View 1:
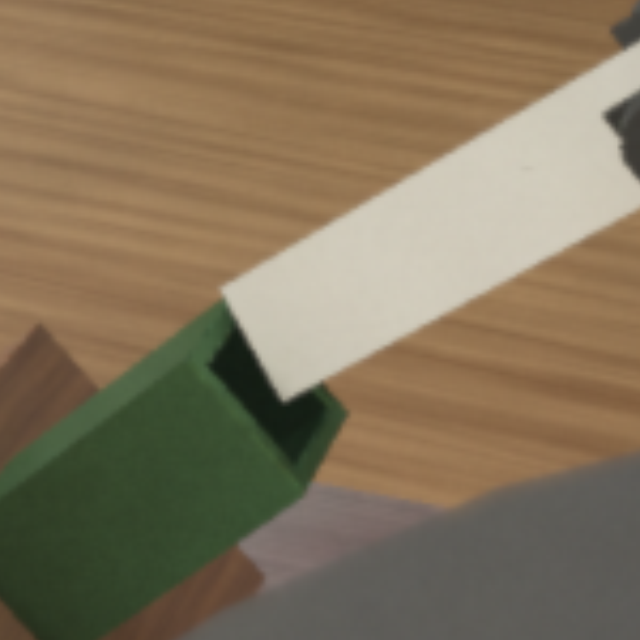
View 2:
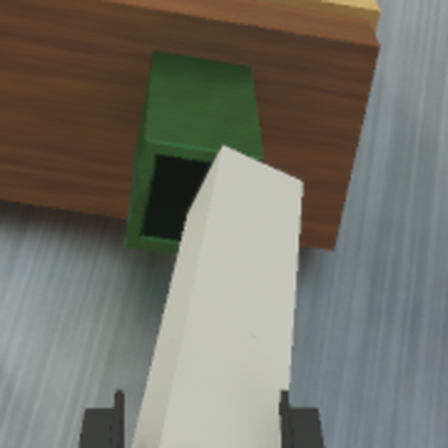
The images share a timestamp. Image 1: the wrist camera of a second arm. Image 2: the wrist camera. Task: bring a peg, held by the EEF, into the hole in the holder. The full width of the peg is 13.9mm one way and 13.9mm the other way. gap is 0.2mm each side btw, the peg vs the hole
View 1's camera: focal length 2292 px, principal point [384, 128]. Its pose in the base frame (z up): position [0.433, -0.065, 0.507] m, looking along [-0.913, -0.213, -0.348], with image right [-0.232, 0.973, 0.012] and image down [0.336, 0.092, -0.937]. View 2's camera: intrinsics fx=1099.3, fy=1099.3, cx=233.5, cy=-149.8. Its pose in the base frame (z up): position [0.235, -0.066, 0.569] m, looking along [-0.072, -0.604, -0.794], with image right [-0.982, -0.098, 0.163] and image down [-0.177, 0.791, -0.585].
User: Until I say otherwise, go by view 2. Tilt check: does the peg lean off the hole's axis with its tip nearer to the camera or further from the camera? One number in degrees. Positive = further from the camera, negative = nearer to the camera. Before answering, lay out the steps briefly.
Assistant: If it were straight, the peg would be seen about 29° from end-on
It's seen about 32° from end-on
Its tail end leans 32 - 29 = 3° further from the camera, so its tip points nearer to the camera
=> -3

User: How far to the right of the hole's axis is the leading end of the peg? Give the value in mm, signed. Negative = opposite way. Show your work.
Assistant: Tip at [244, 198], hole at [193, 203]
Gap along the axis ≈ 1.6 mm
Pushed straight in, it lands at [244, 193]
Its miss has a component of 51.1 px to the right
Scale that way ≈ 6.21 px/mm
Offset = 51.1 / 6.21 = 8.2 mm
=> 8.2

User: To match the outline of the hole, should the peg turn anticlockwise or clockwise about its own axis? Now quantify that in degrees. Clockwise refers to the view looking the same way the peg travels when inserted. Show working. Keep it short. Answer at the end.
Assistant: Across its tip, its midline runs from [204, 180] to [284, 216]
Matched to the hole, that would run from [201, 188] to [287, 207]
So it's rolled about 14° clockwise
=> anticlockwise, 14°

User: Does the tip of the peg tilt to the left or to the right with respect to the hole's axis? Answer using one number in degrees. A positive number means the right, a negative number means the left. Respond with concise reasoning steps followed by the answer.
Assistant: Tip at [244, 198]
30 mm back along its center line: [225, 323]
If it were straight, that would be at [255, 311]
The difference has a component of 30.5 px to the left
At about 7.51 px/mm, that's 30.5 / 7.51 = 4.1 mm
Its tail end leans asin(4.1 / 30) = 8° that way, so its tip points to the right
=> 8

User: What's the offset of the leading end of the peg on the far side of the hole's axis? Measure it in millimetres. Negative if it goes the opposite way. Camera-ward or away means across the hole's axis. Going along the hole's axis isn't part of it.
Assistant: -1.3

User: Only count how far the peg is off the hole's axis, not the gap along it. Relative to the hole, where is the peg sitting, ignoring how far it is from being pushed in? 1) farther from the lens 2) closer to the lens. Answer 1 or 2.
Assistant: 2

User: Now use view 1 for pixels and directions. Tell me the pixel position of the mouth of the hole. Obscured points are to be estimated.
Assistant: [272, 386]

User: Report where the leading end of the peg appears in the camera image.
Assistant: [283, 327]

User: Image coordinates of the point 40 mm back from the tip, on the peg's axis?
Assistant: [566, 166]

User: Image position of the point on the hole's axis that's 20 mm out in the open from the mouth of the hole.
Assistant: [407, 287]

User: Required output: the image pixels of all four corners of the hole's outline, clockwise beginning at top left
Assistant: [248, 310], [331, 405], [297, 466], [209, 365]

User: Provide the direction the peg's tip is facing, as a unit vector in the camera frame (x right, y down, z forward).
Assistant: [-0.75, 0.45, 0.49]

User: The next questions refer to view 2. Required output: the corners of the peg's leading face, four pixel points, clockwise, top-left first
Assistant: [222, 145], [302, 181], [266, 250], [187, 214]

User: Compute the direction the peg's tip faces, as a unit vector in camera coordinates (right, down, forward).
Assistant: [0.10, -0.25, 0.96]

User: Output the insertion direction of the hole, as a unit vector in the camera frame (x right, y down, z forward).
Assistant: [-0.04, -0.19, 0.98]

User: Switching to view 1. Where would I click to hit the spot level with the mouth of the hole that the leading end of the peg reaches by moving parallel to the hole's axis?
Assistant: [272, 334]
